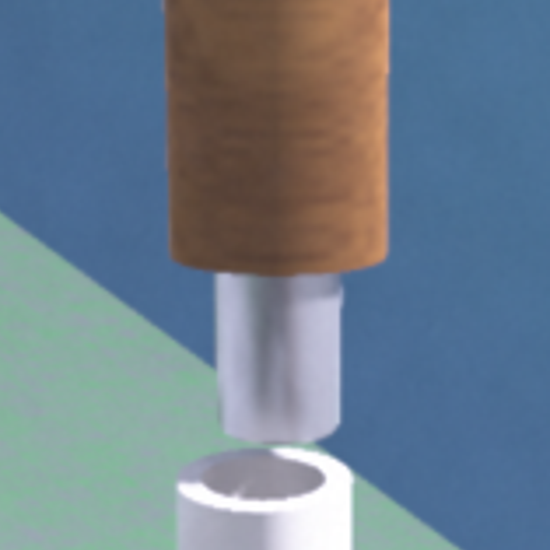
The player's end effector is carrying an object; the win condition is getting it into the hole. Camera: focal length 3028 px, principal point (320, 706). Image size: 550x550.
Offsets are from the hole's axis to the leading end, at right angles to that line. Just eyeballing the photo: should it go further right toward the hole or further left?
It should go further left.

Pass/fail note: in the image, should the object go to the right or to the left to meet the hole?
To the left

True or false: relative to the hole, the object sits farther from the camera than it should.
True

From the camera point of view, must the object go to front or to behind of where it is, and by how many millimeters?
To front, 3 mm

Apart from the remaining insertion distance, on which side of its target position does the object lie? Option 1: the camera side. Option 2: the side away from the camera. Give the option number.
2
